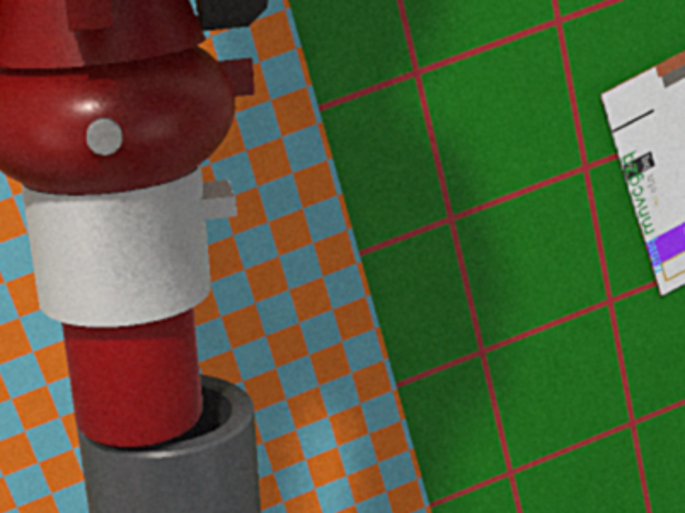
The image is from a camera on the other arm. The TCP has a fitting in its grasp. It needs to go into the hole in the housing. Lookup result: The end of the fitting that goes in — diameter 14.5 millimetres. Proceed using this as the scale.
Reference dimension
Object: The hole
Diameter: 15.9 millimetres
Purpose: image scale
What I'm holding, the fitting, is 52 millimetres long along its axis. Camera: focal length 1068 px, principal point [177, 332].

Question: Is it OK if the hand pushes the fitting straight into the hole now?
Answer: Not yet. Move the fitting 3.0 mm to the right and 3.9 mm further from the camera. Then guide it straight in.
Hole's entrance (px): [164, 409]
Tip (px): [139, 416]
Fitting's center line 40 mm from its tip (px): [98, 58]
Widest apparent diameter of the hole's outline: 134 px
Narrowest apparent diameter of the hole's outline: 61 px
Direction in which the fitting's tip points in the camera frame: [0.09, 0.92, 0.39]
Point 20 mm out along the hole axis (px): [147, 248]
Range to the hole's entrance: 12.6 cm
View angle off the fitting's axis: 63°
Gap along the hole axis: 1.5 mm
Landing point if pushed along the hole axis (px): [140, 428]
